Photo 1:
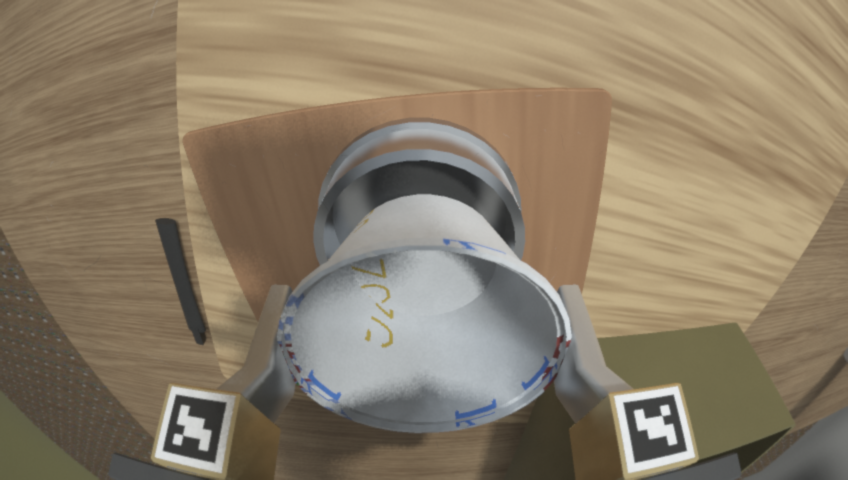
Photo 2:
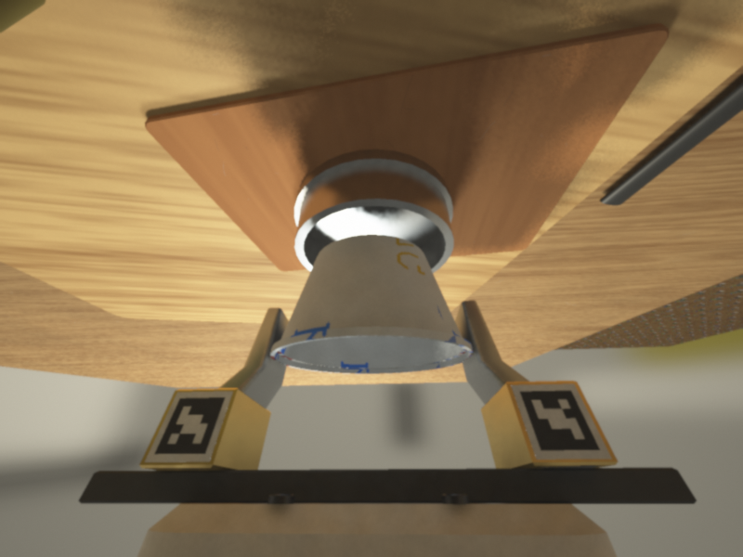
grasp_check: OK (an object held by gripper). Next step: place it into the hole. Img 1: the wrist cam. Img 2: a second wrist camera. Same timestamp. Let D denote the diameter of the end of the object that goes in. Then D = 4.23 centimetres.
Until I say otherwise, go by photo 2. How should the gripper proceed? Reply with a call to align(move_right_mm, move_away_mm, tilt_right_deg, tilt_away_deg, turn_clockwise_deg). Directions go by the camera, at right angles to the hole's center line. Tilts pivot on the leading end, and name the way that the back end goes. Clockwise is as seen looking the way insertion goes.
align(1.3, 0.2, 0, 0, 0)
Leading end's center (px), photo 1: (423, 262)
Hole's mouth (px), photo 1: (419, 249)
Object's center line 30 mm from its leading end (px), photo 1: (424, 346)
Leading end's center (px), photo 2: (371, 267)
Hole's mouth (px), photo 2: (374, 255)
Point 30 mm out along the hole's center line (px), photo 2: (375, 328)
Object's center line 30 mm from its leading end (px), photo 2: (371, 344)
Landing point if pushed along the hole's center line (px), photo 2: (371, 255)
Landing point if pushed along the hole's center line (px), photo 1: (423, 250)
